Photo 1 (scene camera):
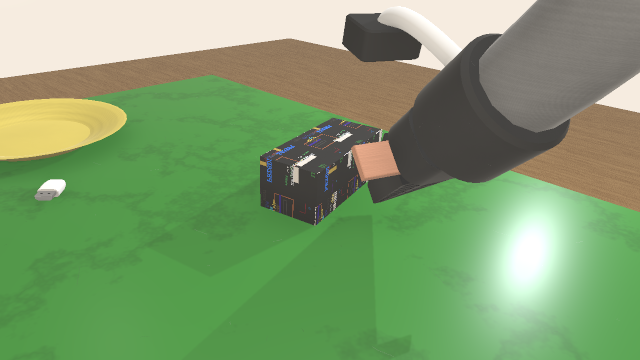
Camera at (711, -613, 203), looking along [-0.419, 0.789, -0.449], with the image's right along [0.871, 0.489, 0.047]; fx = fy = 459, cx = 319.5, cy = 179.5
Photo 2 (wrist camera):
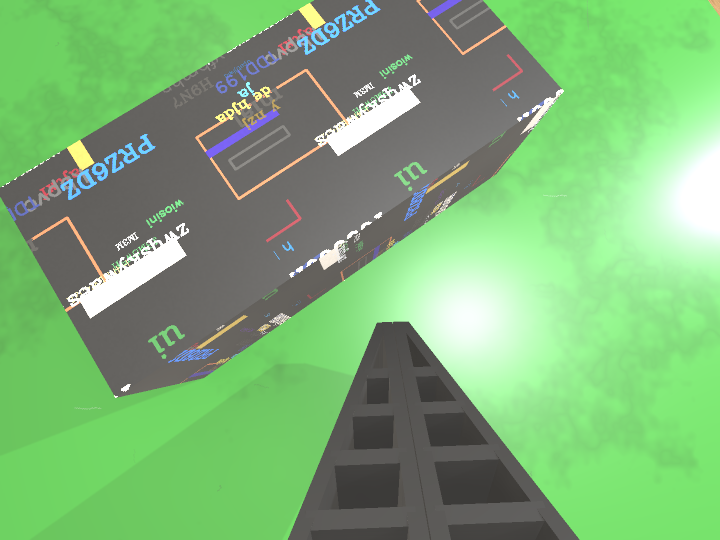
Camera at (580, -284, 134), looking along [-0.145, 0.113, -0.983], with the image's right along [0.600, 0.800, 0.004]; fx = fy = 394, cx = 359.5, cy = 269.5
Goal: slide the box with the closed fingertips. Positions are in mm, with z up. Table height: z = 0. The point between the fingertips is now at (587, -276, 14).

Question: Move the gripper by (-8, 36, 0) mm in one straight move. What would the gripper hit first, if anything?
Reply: Nothing

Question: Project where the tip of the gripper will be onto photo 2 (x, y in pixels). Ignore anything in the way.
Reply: (466, 254)
